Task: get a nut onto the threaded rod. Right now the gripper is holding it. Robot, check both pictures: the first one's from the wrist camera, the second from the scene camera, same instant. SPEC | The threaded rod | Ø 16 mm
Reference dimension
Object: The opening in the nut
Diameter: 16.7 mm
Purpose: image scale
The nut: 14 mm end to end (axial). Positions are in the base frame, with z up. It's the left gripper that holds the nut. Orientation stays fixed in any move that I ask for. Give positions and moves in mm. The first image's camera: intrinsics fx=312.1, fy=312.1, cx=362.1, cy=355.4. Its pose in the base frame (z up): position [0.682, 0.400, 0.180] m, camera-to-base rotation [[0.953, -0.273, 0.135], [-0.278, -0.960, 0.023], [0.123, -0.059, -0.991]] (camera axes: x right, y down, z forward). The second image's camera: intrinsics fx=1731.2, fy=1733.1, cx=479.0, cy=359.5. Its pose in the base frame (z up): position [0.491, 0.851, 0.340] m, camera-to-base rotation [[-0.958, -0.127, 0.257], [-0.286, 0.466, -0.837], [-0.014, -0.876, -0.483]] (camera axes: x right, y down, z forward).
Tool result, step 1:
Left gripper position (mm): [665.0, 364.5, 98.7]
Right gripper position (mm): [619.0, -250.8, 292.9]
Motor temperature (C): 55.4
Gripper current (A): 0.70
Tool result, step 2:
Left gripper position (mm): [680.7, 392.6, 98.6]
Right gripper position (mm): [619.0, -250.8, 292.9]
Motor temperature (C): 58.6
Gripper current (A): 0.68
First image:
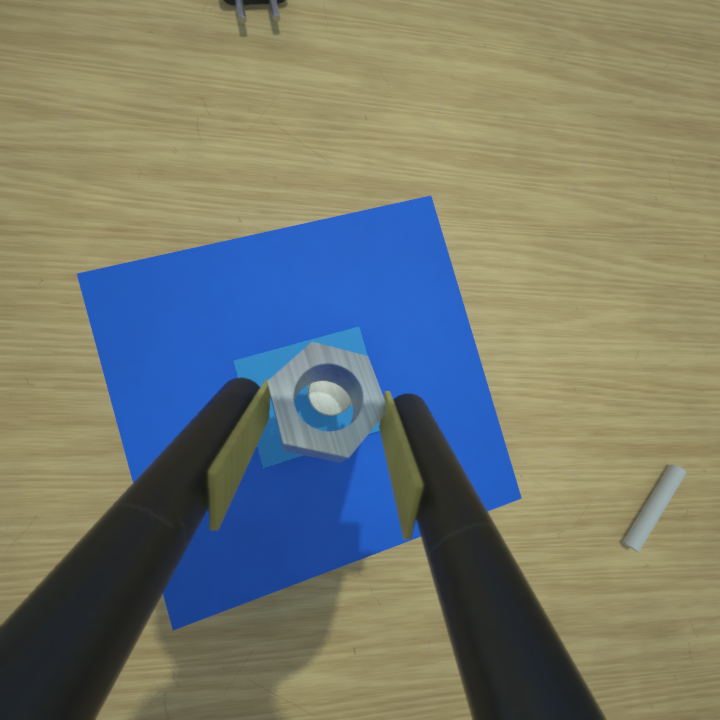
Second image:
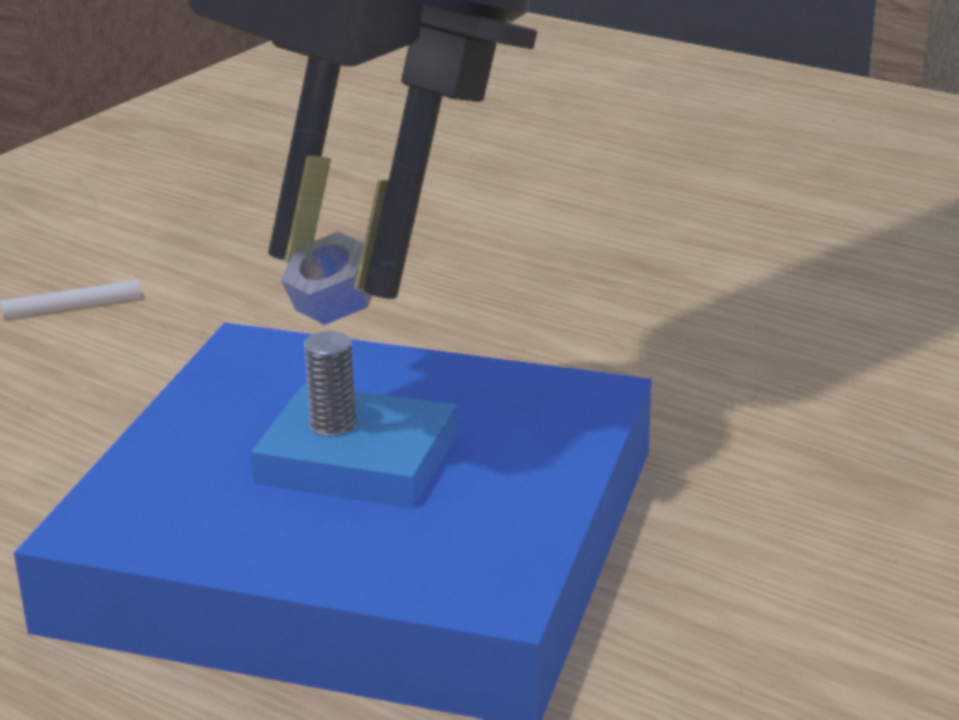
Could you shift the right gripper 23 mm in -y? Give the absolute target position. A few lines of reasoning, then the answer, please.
Now at [619.0, -250.8, 292.9]
Move by [0.0, -23.0, 0.0]
x: 619.0 + 0.0 = 619.0
y: -250.8 - 23.0 = -273.8
z: 292.9 + 0.0 = 292.9
Answer: [619.0, -273.8, 292.9]
